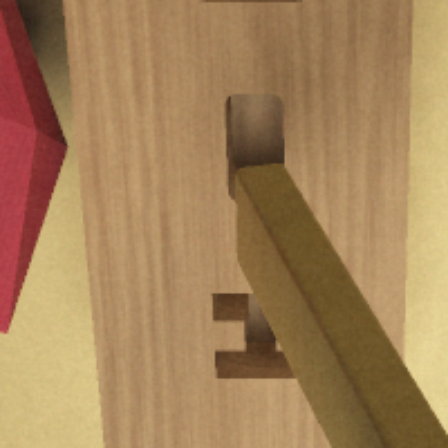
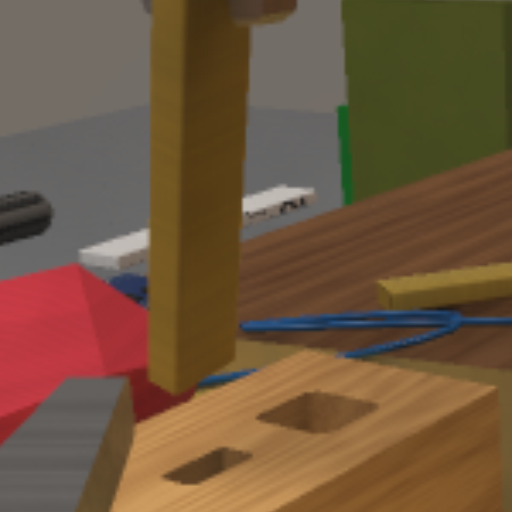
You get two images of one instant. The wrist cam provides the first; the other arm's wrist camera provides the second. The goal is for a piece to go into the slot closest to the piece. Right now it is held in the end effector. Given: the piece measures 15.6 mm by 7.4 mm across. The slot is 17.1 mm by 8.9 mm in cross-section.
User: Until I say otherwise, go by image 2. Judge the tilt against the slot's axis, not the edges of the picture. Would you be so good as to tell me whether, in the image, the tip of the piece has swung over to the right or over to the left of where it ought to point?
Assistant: It has swung 6.2° over to the left.

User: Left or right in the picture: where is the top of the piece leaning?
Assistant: Right

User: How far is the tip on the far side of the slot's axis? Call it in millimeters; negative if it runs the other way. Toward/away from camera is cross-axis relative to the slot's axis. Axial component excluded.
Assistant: -3

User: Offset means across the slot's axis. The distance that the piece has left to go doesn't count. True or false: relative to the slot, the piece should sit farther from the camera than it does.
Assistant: True

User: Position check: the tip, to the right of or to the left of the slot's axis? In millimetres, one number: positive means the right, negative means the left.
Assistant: -1

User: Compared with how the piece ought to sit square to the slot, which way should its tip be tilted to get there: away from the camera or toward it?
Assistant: Toward it

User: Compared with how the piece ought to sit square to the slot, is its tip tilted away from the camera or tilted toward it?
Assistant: Away from the camera

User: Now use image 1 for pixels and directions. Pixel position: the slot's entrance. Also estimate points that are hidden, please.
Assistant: (255, 149)

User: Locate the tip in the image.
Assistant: (260, 214)

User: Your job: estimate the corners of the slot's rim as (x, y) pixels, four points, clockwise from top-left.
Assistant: (224, 94), (283, 94), (285, 202), (228, 202)

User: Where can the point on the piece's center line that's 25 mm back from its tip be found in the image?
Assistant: (310, 304)

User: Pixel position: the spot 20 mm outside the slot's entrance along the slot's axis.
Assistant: (248, 193)

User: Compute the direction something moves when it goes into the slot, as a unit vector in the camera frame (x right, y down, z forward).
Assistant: [0.00, -0.52, 0.86]

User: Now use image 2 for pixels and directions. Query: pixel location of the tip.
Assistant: (191, 369)

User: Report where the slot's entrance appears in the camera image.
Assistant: (208, 466)

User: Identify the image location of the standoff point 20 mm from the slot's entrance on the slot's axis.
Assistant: (197, 362)

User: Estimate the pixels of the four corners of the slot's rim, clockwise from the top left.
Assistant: (157, 477), (221, 446), (257, 454), (193, 487)

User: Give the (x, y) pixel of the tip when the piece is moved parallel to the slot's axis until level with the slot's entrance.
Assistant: (203, 473)

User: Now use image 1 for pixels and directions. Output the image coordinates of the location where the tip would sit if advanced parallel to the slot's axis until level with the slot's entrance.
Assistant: (266, 168)

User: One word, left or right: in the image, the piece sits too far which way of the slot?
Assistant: right
